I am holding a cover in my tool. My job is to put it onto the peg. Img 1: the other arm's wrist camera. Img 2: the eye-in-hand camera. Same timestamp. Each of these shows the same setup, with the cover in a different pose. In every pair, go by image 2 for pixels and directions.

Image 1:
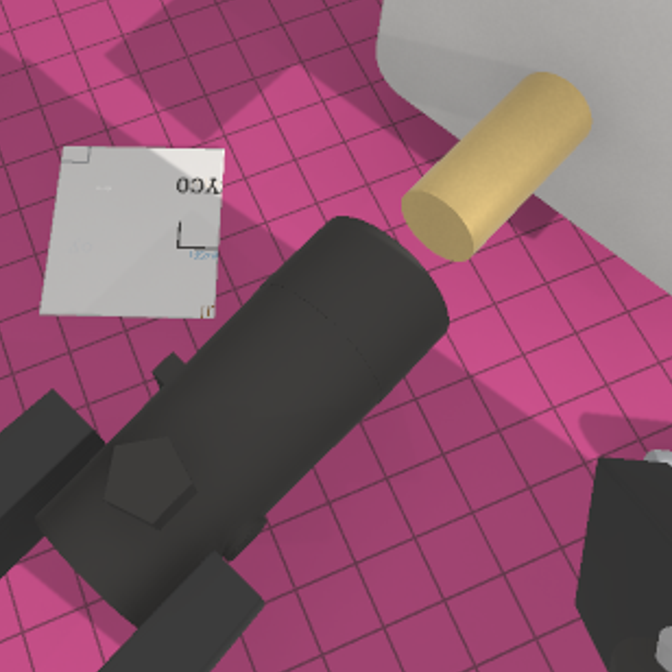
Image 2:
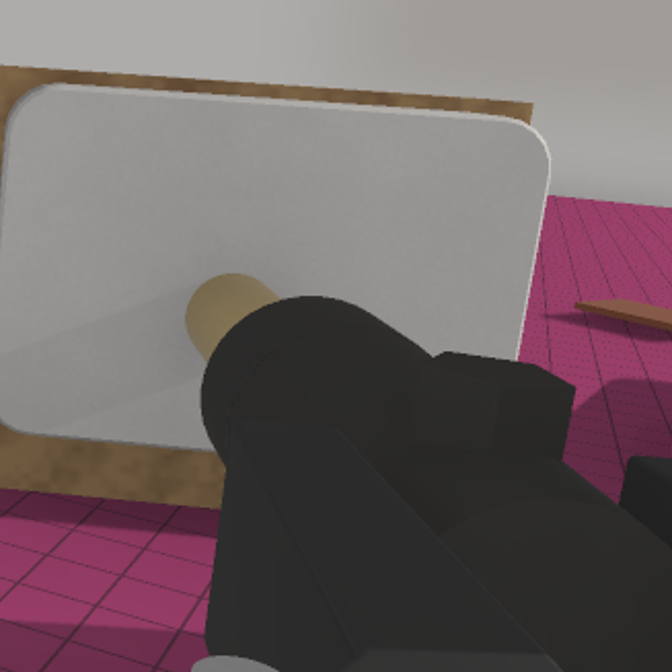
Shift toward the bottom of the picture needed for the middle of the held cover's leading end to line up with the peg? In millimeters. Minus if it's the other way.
0
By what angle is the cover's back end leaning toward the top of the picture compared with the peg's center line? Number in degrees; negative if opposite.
0
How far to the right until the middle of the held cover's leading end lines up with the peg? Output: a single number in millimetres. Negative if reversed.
0
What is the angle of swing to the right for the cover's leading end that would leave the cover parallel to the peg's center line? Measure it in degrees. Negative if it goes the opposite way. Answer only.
0
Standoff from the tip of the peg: 14 mm

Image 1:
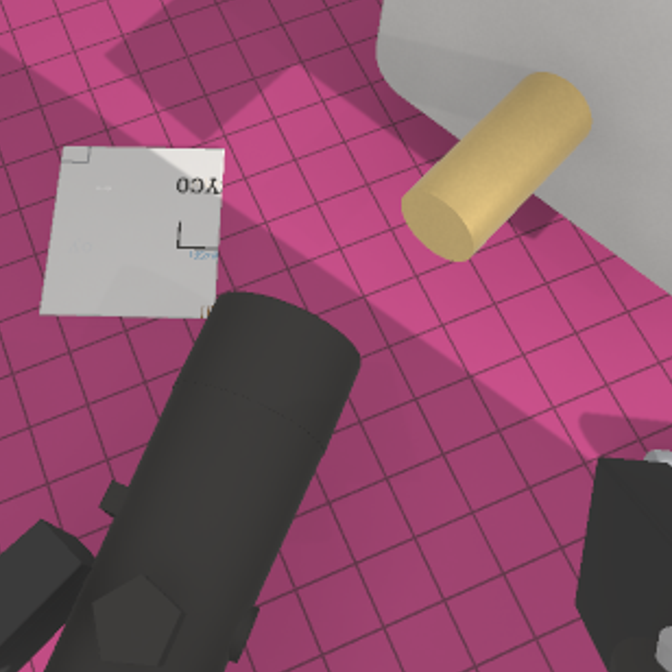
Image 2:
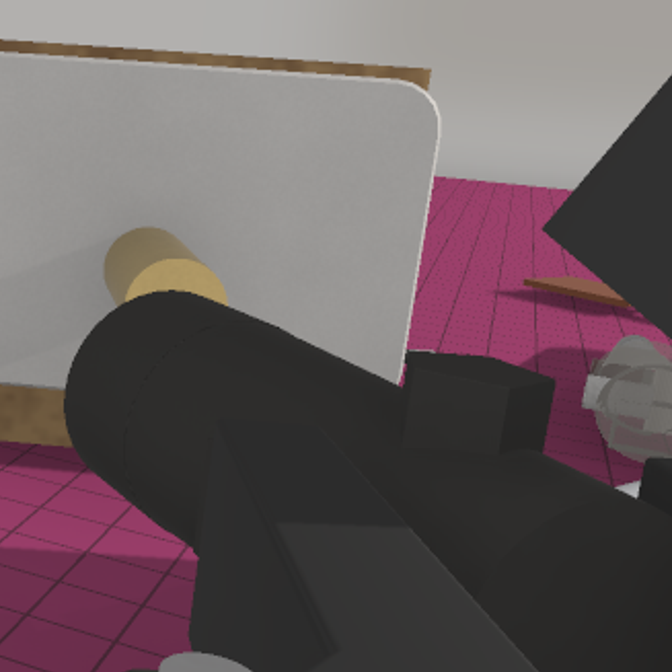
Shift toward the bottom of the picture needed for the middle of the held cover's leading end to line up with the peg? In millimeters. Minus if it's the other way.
-5
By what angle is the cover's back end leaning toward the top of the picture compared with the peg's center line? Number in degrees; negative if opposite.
-1
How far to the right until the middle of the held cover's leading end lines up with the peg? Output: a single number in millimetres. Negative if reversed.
7
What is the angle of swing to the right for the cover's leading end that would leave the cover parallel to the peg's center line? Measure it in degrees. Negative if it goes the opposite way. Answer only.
20
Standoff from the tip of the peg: 31 mm
